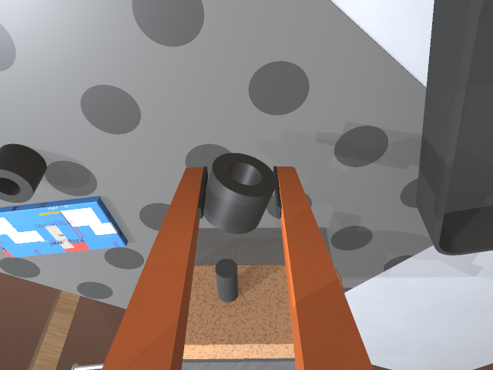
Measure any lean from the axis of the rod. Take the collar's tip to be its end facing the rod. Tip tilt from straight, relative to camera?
4° toward the camera.
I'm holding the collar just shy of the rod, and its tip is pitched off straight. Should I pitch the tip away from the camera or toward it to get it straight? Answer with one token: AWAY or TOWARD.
AWAY
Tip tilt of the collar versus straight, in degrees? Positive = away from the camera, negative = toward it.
-4°
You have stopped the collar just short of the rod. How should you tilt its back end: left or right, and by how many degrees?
Left, 18°
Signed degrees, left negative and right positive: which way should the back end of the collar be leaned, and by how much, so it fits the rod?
-18°
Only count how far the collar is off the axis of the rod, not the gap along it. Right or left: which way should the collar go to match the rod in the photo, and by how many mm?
Left, 4 mm
